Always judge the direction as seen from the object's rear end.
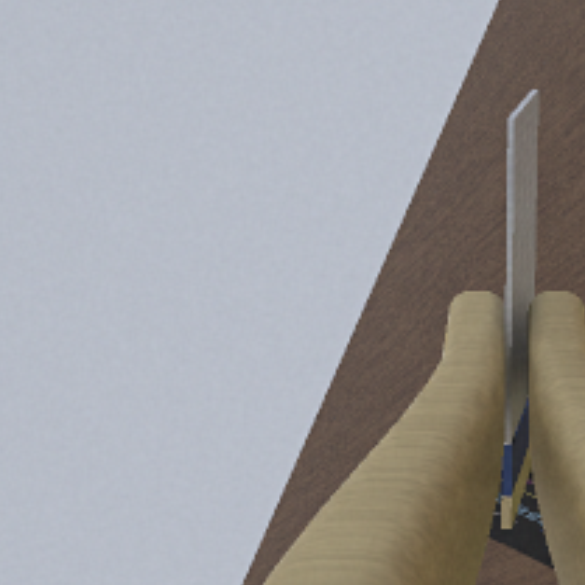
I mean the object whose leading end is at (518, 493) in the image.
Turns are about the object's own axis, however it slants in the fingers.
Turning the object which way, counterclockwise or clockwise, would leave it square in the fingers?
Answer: counterclockwise
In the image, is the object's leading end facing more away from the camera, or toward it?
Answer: away
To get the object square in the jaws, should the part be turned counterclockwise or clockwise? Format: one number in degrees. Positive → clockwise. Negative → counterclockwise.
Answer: -9
